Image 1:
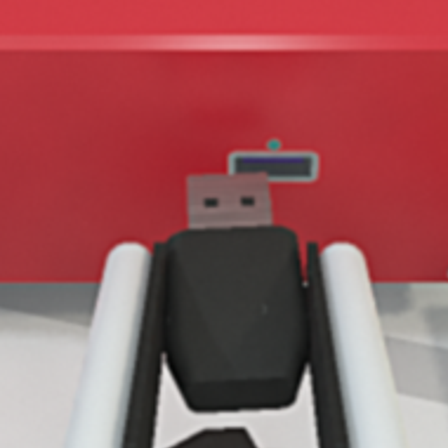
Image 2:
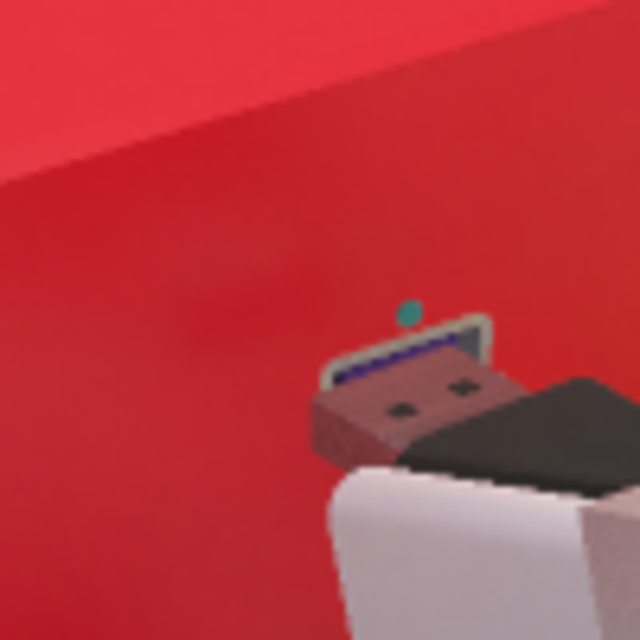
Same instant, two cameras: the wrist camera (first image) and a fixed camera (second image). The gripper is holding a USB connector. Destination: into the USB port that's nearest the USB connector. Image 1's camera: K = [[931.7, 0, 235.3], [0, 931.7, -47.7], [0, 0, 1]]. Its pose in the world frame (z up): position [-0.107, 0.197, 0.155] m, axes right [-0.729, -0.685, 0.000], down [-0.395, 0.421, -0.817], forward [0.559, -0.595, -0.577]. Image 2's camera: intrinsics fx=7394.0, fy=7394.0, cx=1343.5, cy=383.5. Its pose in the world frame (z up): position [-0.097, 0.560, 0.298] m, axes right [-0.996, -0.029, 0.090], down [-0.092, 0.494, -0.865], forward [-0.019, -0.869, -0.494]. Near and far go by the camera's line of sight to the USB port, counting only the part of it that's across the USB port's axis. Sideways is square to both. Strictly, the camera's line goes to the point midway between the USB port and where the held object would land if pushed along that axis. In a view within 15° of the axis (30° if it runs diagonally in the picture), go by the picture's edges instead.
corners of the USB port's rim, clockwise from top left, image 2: (332, 372), (479, 324), (477, 384), (330, 433)
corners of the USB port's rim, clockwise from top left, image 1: (234, 156), (312, 156), (311, 177), (234, 177)
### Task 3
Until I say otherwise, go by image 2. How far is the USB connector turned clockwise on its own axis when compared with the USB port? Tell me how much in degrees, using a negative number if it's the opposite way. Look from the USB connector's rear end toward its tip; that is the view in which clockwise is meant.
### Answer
0
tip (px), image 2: (380, 396)
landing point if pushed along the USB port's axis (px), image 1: (227, 148)
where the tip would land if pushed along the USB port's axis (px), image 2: (319, 352)
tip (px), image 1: (227, 183)
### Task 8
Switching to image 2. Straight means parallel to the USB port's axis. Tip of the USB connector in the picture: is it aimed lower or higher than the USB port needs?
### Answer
lower
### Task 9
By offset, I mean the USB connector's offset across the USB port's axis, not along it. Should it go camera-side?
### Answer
No.
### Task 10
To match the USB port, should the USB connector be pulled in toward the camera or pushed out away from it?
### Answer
Pushed out
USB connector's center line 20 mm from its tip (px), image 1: (234, 296)
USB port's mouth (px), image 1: (273, 166)
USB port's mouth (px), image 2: (405, 378)
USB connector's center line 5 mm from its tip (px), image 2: (426, 425)
